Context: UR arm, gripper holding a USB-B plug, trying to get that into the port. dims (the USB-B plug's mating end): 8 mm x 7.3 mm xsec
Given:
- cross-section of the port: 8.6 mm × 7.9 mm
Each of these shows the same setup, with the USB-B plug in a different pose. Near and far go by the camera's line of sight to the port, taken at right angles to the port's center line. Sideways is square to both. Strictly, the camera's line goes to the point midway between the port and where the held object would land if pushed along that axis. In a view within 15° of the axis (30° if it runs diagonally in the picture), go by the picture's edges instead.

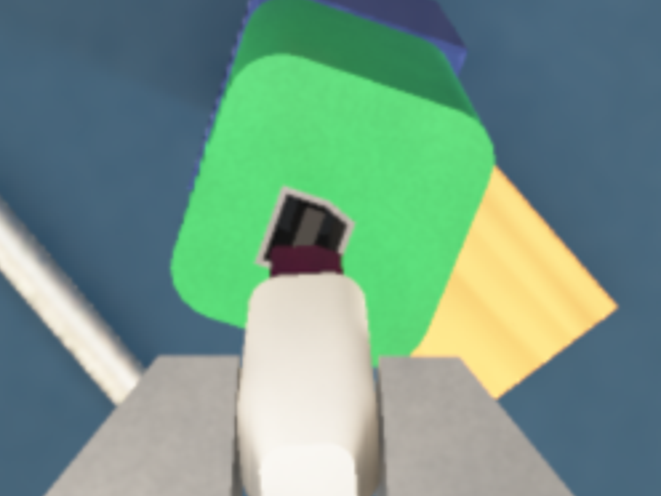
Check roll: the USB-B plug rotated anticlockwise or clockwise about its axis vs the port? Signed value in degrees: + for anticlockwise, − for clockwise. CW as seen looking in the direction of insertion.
23
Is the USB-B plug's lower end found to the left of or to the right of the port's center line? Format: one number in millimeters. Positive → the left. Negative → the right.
-0.2
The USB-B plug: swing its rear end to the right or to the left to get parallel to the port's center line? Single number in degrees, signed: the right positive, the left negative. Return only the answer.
0
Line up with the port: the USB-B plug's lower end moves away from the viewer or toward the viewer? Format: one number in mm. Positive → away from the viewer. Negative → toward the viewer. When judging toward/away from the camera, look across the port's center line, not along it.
-0.2
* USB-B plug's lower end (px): [309, 279]
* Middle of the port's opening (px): [306, 237]

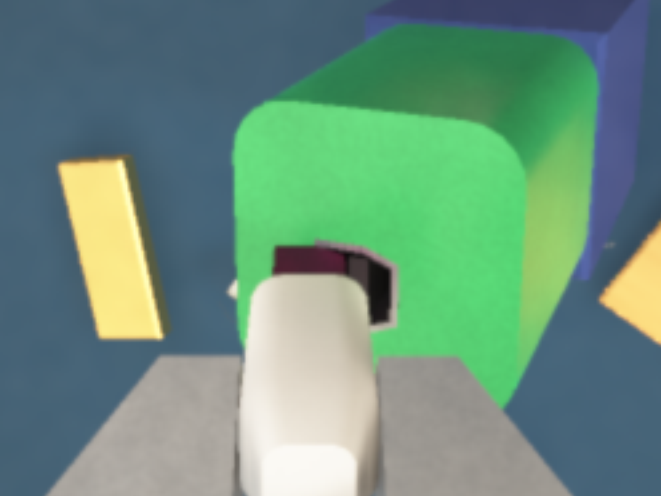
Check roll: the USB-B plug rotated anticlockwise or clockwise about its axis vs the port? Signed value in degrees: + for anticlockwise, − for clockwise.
0
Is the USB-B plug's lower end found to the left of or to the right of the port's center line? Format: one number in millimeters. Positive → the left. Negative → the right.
4.2
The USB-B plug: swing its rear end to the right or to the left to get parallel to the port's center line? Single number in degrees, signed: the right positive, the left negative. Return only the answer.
-17
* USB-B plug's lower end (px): [309, 279]
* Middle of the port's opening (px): [355, 289]

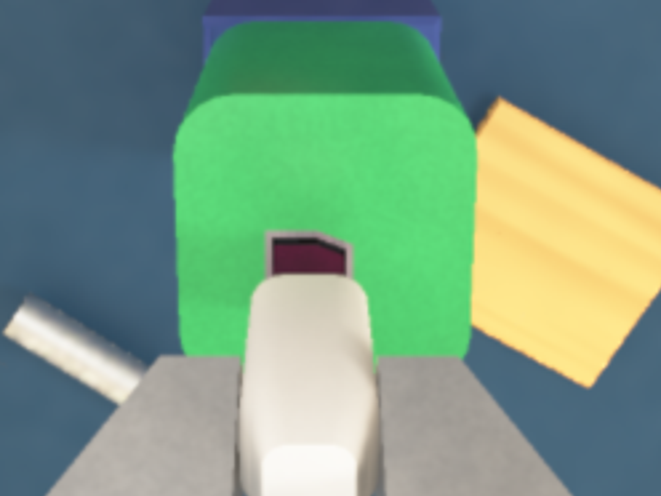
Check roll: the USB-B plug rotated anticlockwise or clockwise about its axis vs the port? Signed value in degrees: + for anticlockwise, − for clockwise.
0
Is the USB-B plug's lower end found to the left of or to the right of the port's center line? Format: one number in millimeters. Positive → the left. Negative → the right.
0.0
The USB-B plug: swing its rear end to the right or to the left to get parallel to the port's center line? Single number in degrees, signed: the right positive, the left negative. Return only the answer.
0
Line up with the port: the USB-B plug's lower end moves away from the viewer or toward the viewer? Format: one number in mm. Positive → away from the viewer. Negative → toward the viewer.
0.0
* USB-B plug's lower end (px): [309, 279]
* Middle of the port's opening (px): [309, 275]

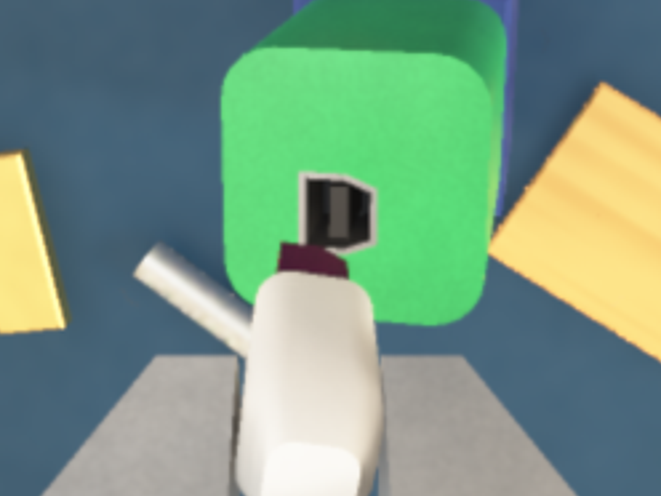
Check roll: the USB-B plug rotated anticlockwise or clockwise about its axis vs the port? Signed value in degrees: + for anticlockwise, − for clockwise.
-9
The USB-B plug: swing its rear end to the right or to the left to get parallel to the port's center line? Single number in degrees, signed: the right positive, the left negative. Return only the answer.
-11
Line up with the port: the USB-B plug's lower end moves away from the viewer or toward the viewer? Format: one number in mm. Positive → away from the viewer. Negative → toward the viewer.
-1.5
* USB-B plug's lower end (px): [309, 279]
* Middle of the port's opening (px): [337, 214]

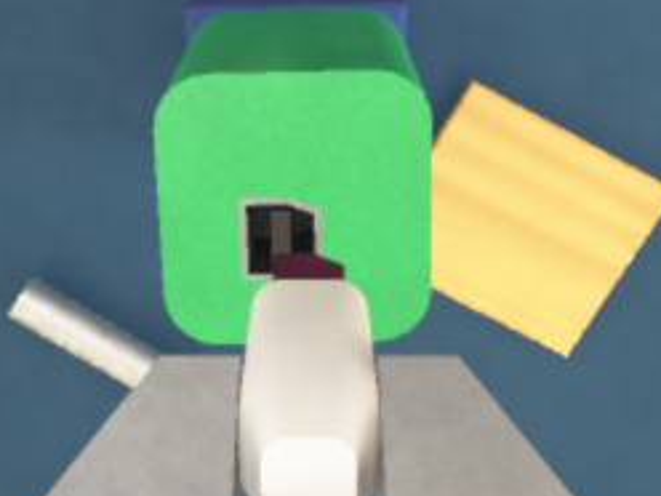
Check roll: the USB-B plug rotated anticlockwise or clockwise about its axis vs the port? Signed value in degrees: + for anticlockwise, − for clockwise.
-1
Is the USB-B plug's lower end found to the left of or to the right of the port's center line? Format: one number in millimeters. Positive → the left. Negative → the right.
-3.3
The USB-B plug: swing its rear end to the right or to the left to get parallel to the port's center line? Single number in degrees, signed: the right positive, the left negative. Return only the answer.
0
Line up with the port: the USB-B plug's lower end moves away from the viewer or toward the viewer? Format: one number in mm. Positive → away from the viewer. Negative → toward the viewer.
-0.6
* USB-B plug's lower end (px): [309, 288]
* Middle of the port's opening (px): [281, 239]

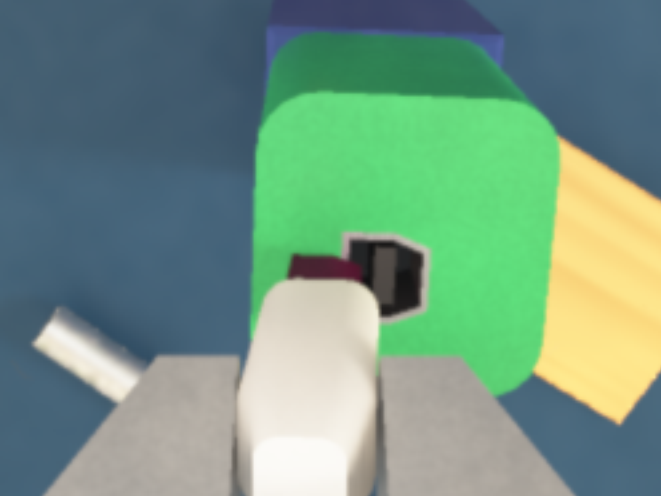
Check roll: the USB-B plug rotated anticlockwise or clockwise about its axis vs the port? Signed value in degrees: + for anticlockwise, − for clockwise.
2
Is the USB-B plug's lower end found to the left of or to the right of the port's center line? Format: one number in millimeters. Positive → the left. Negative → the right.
6.2
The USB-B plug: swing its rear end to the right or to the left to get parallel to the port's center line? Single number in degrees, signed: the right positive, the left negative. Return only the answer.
4
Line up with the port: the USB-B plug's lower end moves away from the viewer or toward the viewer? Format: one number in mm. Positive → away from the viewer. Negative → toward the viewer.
-0.3
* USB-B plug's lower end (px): [326, 289]
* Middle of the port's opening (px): [384, 278]

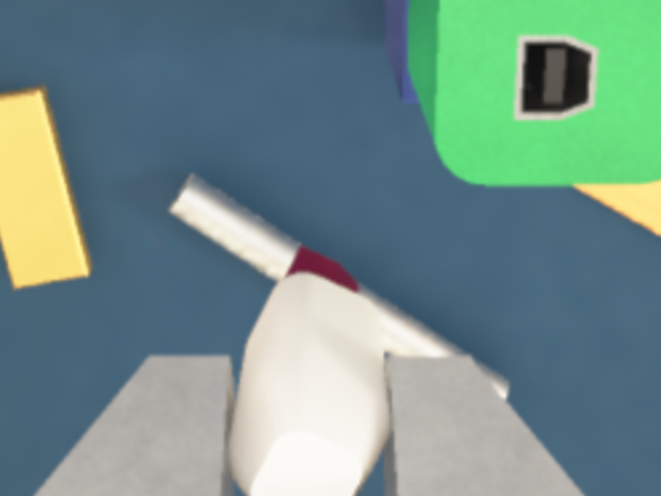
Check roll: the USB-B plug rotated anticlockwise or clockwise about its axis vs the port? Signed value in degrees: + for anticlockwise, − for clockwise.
-25
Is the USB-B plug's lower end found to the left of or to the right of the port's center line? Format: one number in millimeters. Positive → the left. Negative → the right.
33.0
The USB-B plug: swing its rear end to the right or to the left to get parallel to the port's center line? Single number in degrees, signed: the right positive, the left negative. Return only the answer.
0
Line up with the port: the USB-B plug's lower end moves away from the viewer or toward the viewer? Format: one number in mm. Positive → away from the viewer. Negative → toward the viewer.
-7.5
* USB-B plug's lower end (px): [315, 291]
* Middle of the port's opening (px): [556, 77]

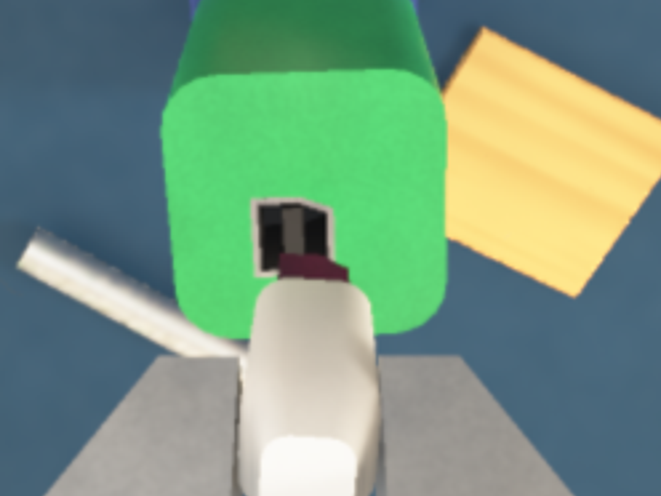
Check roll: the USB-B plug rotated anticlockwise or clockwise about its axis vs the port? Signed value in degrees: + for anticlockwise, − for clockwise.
-5
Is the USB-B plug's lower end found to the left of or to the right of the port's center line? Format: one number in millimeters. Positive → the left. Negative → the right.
-2.1
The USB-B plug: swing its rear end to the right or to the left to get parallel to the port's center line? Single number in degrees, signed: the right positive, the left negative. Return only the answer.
1
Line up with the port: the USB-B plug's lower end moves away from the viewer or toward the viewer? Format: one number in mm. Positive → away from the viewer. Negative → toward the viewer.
-0.6
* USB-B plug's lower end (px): [312, 290]
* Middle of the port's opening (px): [293, 236]
